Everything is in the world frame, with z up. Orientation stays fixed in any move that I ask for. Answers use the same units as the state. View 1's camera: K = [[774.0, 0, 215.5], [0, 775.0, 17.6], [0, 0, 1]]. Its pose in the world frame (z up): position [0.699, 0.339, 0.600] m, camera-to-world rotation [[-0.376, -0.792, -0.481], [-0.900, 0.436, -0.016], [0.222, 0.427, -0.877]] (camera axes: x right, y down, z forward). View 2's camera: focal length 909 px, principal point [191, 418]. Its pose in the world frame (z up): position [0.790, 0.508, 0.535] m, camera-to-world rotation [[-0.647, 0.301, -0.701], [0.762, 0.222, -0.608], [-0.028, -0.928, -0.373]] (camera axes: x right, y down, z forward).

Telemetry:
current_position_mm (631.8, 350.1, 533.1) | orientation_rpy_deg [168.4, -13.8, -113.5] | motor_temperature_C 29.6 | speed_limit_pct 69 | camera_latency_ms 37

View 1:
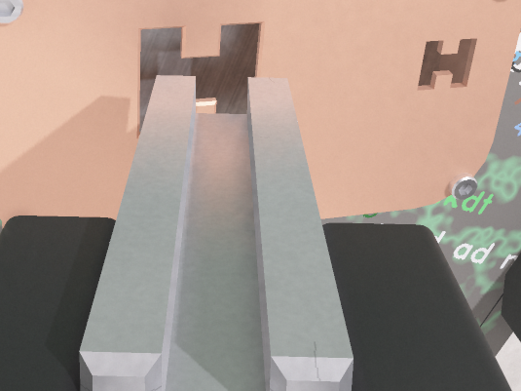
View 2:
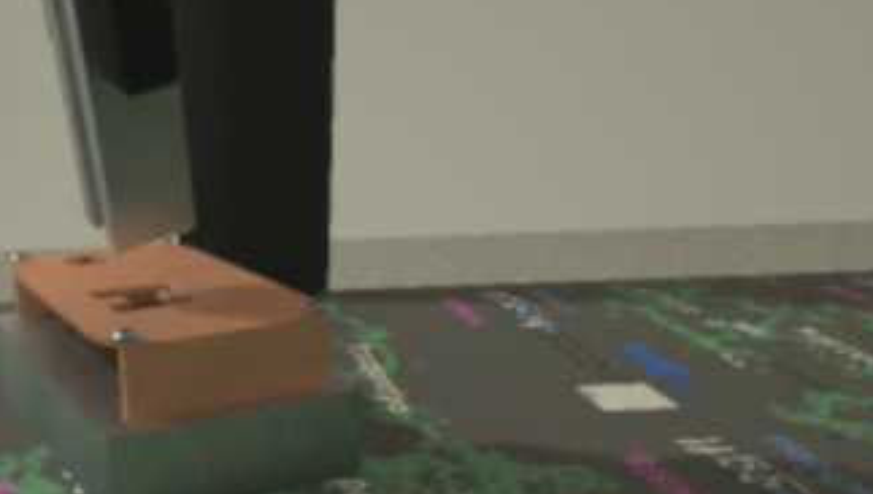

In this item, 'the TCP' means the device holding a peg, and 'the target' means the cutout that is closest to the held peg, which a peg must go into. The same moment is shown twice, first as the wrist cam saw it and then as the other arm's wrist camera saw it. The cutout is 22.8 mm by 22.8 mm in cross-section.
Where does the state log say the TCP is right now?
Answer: (631.8, 350.1, 533.1)
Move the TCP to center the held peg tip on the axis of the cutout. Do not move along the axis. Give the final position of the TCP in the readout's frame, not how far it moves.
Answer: (631.5, 350.0, 533.1)
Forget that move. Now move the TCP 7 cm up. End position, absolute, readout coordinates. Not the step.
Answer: (631.8, 350.1, 603.1)
